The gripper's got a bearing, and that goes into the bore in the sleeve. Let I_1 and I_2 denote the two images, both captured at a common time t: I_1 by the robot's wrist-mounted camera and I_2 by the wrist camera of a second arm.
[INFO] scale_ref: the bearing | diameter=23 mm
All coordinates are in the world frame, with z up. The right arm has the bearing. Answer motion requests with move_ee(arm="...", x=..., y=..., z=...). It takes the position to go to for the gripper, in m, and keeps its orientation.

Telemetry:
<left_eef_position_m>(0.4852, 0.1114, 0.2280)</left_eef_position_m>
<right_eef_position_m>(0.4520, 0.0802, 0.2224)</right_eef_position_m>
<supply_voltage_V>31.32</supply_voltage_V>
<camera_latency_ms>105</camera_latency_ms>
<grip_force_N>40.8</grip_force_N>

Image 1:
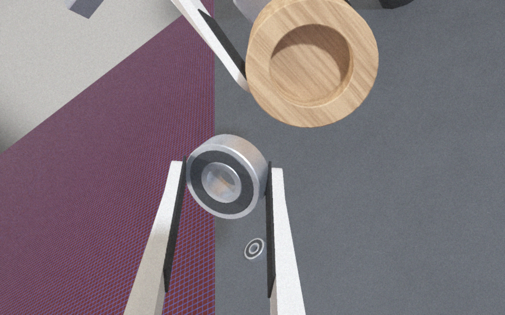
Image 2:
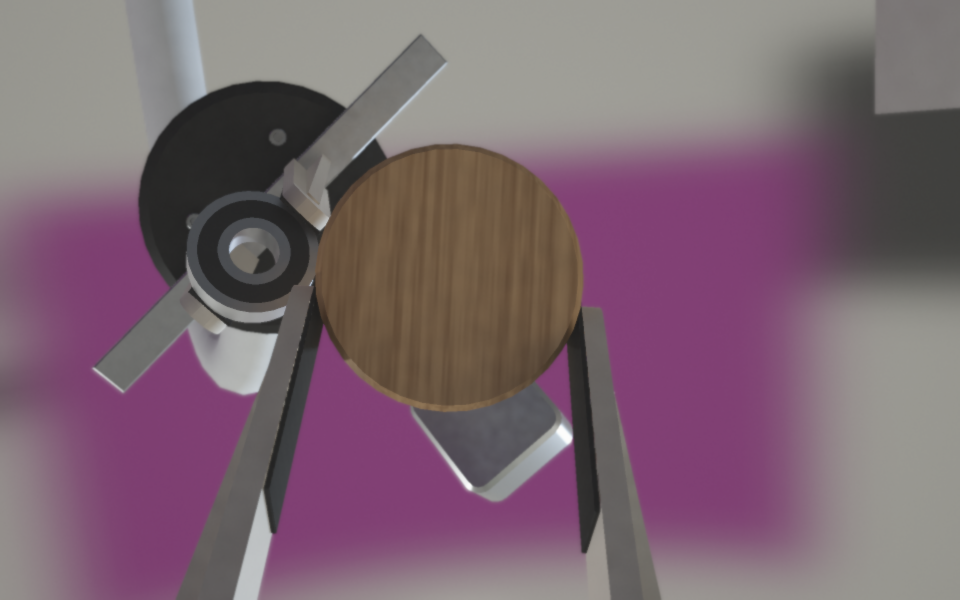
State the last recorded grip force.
40.8 N
